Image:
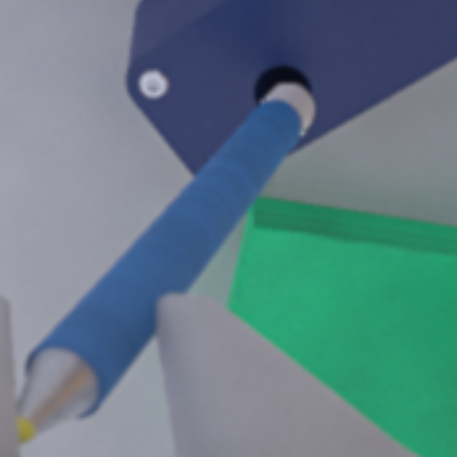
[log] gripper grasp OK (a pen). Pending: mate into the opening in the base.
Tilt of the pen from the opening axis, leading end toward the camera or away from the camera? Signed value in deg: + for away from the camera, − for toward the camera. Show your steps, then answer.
Leading end at (291, 106)
50 mm back along its center line: (200, 218)
If it were straight, that would be at (319, 284)
The difference has a component of 67.4 px toward the camera
At about 6.38 px/mm, that's 67.4 / 6.38 = 10.6 mm
Its rear end leans asin(10.6 / 50) = 12° that way, so its leading end points away from the camera
Answer: 12
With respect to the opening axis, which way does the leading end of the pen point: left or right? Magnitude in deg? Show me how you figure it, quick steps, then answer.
Leading end at (291, 106)
50 mm back along its center line: (200, 218)
If it were straight, that would be at (319, 284)
The difference has a component of 107.6 px left
At about 7.69 px/mm, that's 107.6 / 7.69 = 14.0 mm
Its rear end leans asin(14.0 / 50) = 16° that way, so its leading end points right
Answer: Right, 16 deg
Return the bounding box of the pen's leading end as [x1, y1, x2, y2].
[273, 88, 309, 124]
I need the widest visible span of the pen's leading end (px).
38 px
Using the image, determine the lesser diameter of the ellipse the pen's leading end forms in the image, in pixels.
34 px
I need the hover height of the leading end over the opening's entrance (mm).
7.2 mm
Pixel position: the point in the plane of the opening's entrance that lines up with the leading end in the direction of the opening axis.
(288, 87)
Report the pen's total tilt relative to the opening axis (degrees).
21 deg
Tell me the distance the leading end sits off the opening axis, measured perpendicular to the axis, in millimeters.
1.3 mm
